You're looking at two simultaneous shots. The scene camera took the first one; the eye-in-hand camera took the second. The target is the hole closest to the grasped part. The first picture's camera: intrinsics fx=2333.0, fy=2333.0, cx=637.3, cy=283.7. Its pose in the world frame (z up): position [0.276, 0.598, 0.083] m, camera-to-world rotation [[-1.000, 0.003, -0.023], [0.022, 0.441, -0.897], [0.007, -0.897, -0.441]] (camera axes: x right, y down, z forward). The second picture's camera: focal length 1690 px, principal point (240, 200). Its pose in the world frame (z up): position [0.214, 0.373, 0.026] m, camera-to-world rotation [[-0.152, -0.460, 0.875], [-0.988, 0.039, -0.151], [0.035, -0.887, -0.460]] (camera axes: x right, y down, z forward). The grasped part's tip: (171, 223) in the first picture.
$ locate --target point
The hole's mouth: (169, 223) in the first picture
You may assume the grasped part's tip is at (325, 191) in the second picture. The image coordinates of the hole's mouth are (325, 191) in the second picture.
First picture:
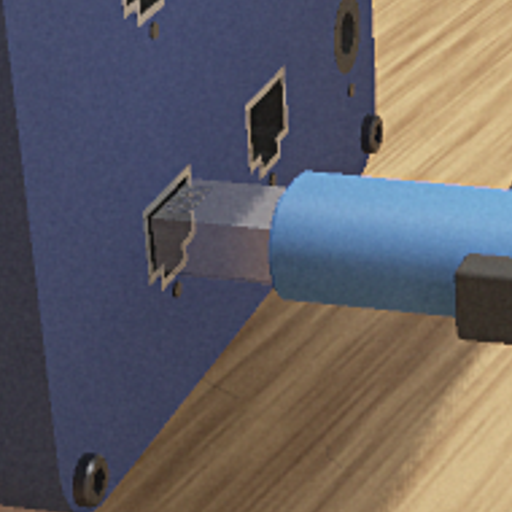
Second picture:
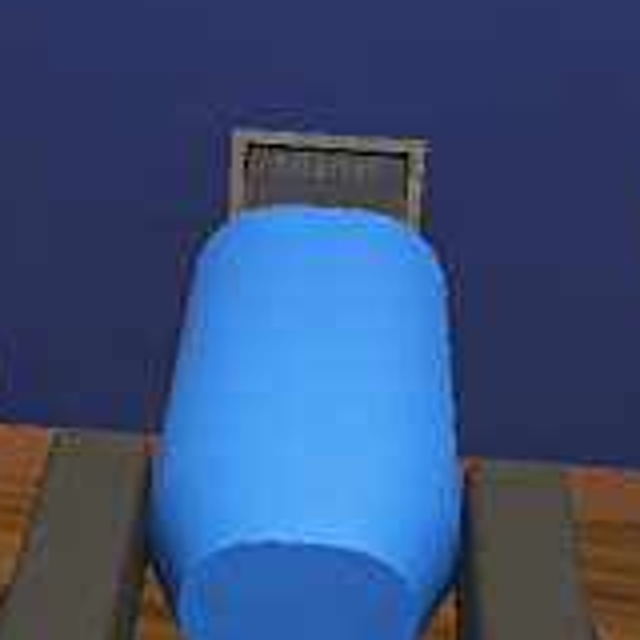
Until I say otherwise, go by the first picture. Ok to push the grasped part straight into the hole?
Yes. It's lined up and straight, so guide it straight in.
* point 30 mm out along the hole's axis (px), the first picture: (414, 247)
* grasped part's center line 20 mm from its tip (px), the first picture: (332, 238)
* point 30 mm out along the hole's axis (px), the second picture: (310, 416)
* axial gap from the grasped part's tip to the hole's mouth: 0 mm
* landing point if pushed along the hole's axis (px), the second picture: (325, 190)
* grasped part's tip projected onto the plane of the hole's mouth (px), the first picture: (169, 223)

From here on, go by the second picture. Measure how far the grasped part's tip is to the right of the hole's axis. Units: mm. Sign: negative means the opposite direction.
0
